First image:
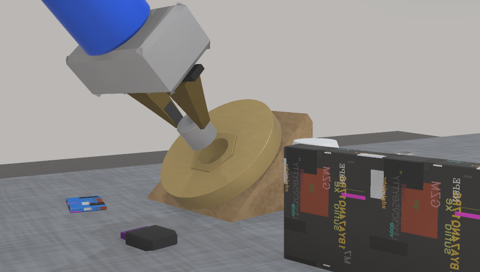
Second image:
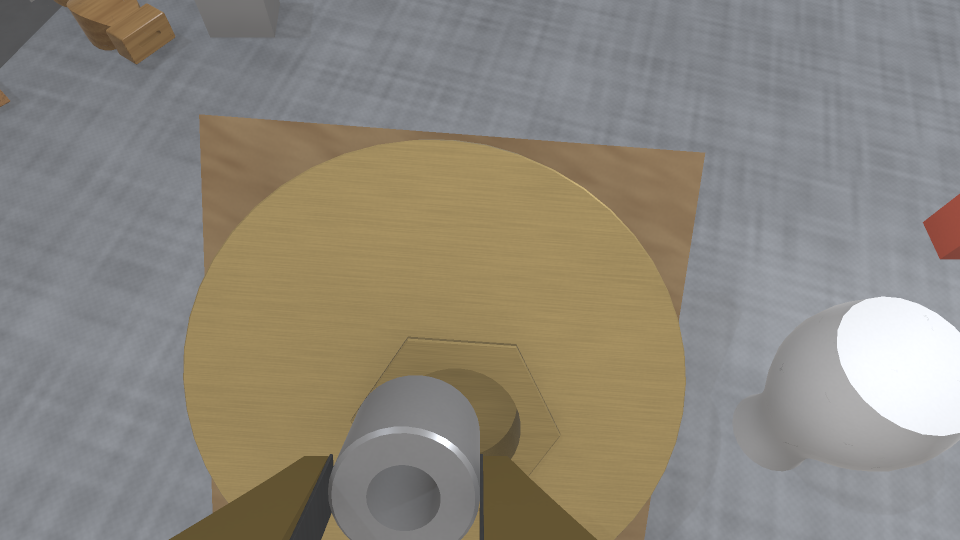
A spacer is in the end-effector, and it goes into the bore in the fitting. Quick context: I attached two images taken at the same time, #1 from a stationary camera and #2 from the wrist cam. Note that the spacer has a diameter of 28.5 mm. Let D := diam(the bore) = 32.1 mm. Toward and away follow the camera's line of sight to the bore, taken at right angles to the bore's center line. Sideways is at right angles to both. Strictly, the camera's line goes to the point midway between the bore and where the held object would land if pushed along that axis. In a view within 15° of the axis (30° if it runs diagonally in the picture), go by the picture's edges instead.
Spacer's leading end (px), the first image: (203, 139)
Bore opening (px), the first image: (213, 151)
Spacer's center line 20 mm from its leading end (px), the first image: (192, 124)
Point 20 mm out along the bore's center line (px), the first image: (201, 136)
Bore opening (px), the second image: (455, 429)
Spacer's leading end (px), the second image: (417, 433)
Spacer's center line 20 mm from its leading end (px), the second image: (406, 485)
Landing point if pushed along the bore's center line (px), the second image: (421, 411)
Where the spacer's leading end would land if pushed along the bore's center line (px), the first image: (209, 146)
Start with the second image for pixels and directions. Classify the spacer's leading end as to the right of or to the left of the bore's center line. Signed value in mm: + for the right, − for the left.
-8.9
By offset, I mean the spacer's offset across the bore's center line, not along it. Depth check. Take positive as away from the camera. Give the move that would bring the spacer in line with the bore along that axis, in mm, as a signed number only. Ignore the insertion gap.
+3.4
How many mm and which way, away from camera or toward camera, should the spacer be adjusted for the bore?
3.4 mm away from the camera.
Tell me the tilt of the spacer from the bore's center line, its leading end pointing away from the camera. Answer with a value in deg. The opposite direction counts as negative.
0
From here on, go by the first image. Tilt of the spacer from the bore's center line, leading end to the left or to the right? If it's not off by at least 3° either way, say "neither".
neither
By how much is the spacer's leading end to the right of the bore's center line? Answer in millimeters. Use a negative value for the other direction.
-0.1
